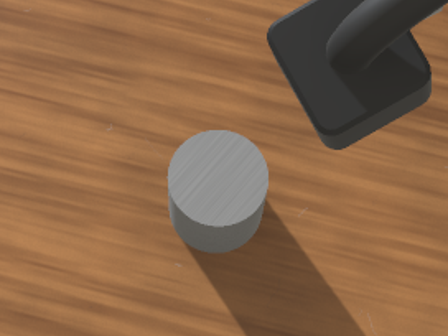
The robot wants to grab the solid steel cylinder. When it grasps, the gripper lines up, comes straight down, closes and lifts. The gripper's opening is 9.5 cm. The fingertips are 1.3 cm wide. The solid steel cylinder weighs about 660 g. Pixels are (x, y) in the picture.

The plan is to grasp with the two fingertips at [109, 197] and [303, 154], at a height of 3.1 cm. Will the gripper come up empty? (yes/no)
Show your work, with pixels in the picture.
Way in: clear.
The fingers overlap it by 1.9 cm from their tips.
Width at the pads: 4.6 cm
Once gripped, the pads press on it head-on.
Weight: about 660 g
Center of mass: [216, 193], 0.8 cm horizontally from the middle of where it's gripped
The pads can hold that.
Answer: no
